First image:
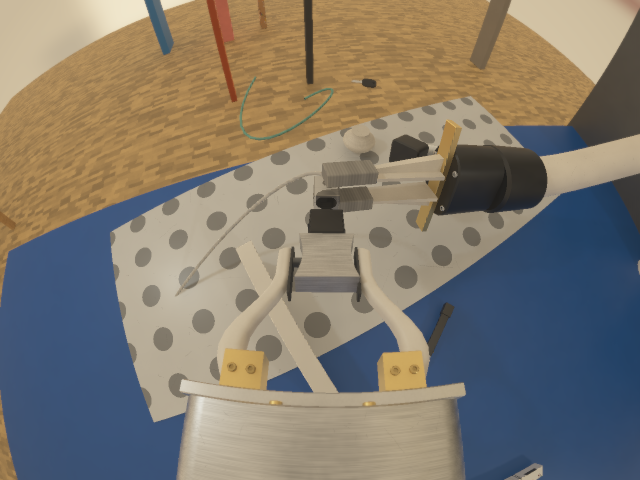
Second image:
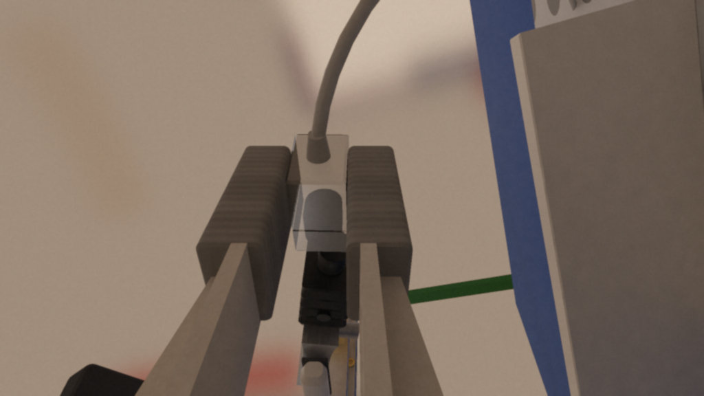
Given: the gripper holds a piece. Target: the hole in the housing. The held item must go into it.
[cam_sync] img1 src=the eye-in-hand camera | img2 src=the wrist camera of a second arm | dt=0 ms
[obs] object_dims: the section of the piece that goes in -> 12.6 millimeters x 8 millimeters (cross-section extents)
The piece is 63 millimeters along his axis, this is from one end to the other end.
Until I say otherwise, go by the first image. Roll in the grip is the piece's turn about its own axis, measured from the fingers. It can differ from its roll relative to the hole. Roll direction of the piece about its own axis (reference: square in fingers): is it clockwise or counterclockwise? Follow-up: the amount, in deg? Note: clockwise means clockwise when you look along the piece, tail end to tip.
0 degrees
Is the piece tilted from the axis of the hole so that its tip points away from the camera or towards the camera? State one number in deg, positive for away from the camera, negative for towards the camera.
9
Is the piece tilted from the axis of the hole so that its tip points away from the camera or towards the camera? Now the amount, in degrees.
Away, 9 degrees
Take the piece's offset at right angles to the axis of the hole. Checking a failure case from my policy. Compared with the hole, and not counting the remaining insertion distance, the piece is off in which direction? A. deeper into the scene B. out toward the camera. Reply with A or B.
A
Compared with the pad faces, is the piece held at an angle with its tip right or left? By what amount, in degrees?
0 degrees
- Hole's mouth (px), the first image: (326, 202)
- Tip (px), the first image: (326, 213)
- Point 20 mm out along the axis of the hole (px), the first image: (326, 223)
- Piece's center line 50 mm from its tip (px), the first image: (326, 265)
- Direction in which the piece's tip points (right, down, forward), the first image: [0.01, -0.62, 0.78]
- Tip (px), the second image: (333, 244)
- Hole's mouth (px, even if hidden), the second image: (324, 225)
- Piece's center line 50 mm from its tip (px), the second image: (318, 329)
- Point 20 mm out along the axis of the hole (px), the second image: (327, 269)
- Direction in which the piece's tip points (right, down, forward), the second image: [0.14, -0.70, -0.70]
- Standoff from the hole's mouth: 8 mm
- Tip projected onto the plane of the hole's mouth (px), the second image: (332, 226)
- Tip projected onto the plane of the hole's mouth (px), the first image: (326, 205)
